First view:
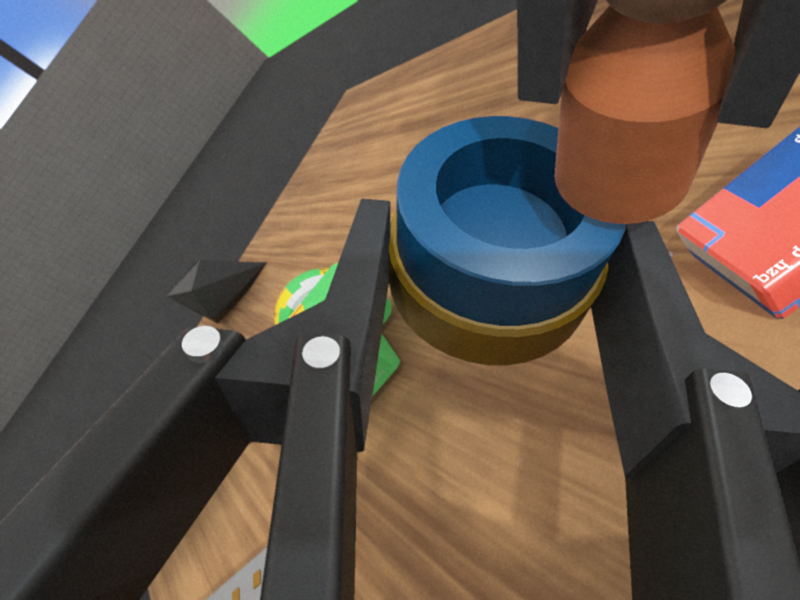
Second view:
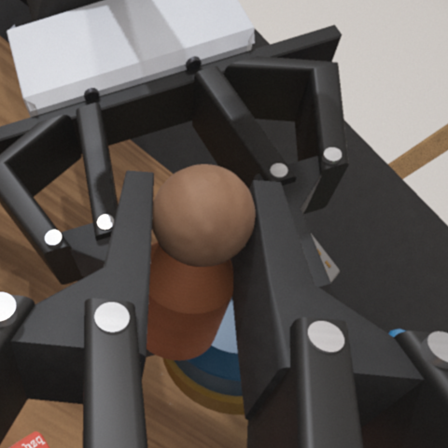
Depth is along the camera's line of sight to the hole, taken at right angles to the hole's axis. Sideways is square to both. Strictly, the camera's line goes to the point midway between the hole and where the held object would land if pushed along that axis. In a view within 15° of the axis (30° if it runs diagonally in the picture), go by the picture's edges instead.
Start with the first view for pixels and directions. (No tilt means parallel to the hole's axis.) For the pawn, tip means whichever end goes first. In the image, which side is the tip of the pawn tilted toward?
Right
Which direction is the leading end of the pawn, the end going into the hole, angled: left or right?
right
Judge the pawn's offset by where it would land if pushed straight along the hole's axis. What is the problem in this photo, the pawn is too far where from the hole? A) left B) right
B
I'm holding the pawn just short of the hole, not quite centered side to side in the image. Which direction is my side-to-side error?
Rightward.
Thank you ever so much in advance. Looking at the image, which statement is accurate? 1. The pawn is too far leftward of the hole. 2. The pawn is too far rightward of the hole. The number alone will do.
2
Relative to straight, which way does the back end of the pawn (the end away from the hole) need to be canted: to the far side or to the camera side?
Far side
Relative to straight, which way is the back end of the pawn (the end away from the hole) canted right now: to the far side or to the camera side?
Camera side
